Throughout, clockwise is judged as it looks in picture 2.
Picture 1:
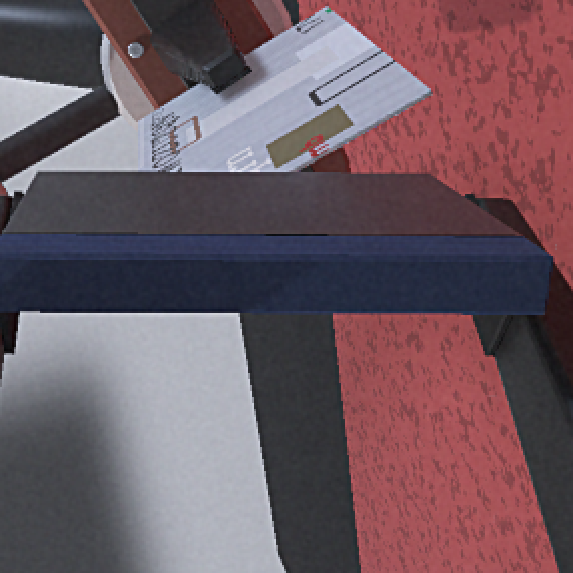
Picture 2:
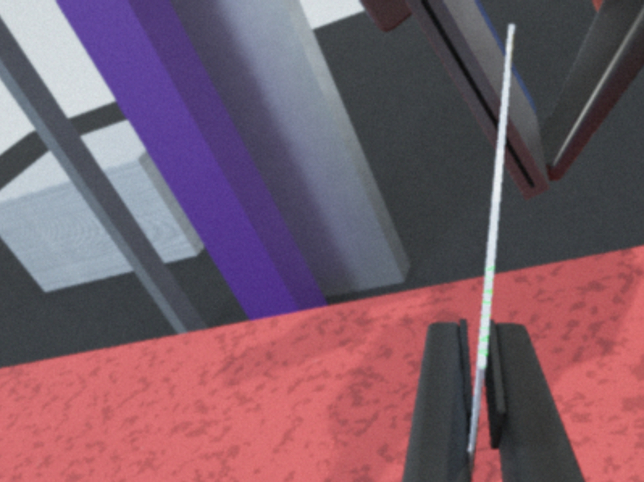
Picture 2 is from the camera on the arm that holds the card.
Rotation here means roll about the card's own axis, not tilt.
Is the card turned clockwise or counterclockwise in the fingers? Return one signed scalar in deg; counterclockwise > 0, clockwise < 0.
2
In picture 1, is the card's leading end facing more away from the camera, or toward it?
toward
